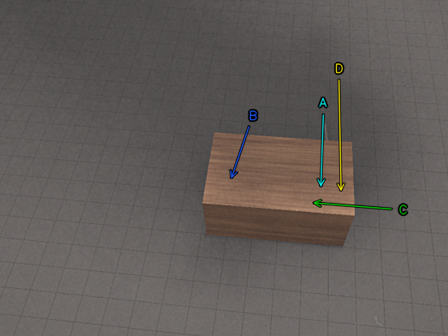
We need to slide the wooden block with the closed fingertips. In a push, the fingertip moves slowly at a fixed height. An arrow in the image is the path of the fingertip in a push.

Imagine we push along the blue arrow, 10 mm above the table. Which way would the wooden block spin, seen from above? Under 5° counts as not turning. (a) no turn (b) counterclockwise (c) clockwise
b

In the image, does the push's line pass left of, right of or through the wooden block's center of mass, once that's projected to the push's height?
Left of it

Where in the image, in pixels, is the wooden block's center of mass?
[278, 189]

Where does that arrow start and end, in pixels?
From [249, 126] to [231, 177]
